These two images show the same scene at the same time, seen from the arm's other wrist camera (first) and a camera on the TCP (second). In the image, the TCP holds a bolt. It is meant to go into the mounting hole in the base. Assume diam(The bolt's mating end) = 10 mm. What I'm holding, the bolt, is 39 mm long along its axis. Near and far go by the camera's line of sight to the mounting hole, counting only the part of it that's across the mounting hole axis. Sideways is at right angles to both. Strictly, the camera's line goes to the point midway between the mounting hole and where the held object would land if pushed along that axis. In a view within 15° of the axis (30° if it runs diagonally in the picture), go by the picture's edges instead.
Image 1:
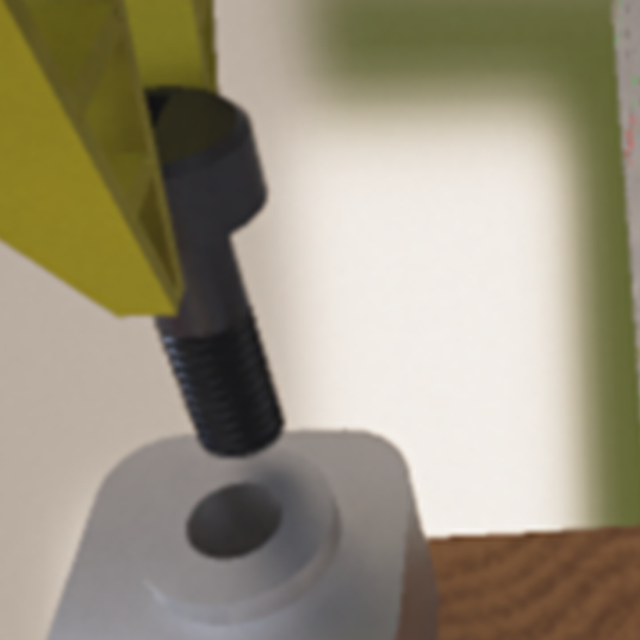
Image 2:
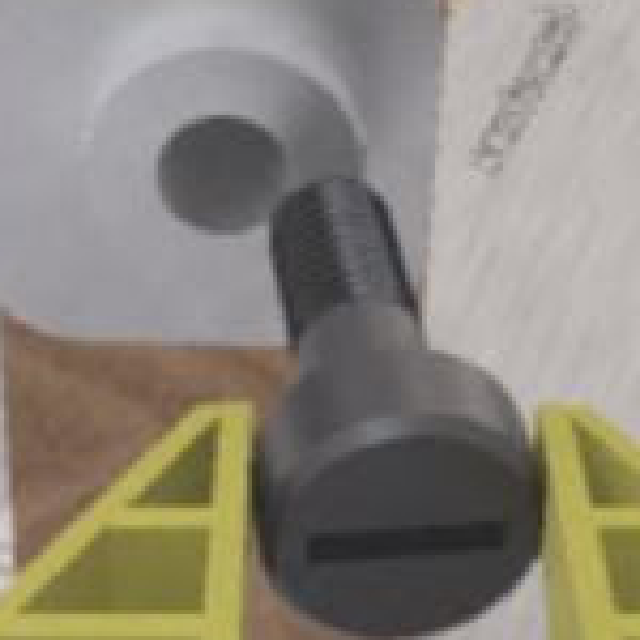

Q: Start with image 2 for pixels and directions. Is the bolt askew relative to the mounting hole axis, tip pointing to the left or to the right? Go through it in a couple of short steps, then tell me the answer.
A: Tip at (329, 228)
30 mm back along its center line: (387, 460)
If it were straight, that would be at (331, 461)
The difference has a component of 55.6 px to the right
At about 14.92 px/mm, that's 55.6 / 14.92 = 3.7 mm
Its tail end leans asin(3.7 / 30) = 7° that way, so its tip points to the left
Final answer: Left
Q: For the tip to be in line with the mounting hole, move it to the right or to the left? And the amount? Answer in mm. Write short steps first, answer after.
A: Tip at (329, 228), mounting hole at (223, 176)
Gap along the axis ≈ 5.8 mm
Pushed straight in, it lands at (328, 190)
Its miss has a component of 105.5 px to the right
Scale that way ≈ 12.56 px/mm
Offset = 105.5 / 12.56 = 8.4 mm
Final answer: Left, 8.4 mm
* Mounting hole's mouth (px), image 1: (234, 519)
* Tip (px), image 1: (243, 432)
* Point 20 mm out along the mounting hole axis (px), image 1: (180, 407)
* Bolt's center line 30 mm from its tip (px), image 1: (168, 207)
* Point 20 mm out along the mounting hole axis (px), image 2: (214, 315)
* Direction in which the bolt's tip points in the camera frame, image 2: [-0.12, -0.62, 0.78]
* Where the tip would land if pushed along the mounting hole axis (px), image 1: (256, 462)
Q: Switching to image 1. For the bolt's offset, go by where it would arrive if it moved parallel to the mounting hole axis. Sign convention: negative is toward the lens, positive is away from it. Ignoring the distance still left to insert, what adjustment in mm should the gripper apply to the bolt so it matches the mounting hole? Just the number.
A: -7.0
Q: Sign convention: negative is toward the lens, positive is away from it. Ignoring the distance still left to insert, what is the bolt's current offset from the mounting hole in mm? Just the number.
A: 7.0
